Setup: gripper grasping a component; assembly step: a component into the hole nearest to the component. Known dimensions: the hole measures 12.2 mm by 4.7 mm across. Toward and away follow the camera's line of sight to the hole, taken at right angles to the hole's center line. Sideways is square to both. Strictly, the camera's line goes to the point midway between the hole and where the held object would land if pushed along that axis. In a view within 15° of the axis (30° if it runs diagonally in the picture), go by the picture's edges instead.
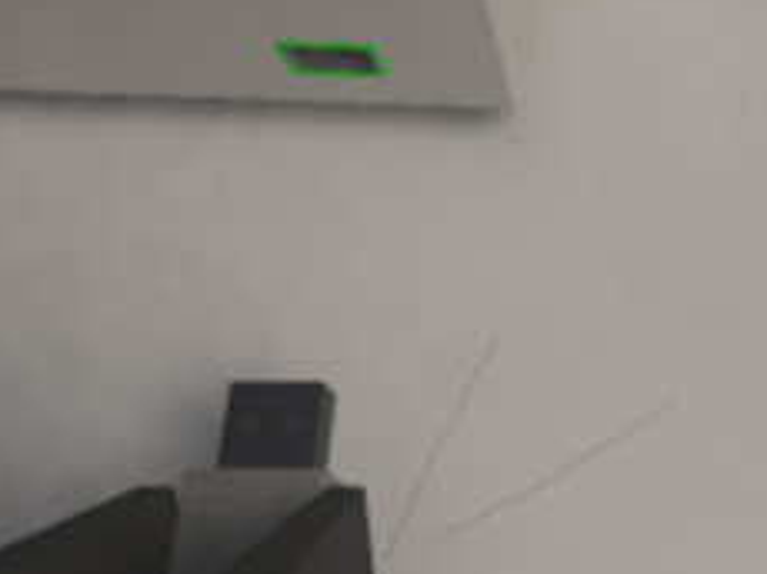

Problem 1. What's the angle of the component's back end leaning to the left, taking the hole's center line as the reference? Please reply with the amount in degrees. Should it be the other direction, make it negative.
-1

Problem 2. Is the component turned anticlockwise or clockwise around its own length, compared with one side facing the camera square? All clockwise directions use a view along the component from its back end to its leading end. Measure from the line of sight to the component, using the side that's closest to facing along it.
anticlockwise
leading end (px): [284, 387]
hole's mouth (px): [331, 60]
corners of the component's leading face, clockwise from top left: [228, 380], [325, 380], [338, 393], [245, 393]
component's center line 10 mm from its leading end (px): [274, 462]
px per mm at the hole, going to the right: 7.9
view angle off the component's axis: 70°
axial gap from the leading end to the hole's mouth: 49 mm
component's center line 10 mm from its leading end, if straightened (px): [272, 462]
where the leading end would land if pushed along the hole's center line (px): [337, 61]
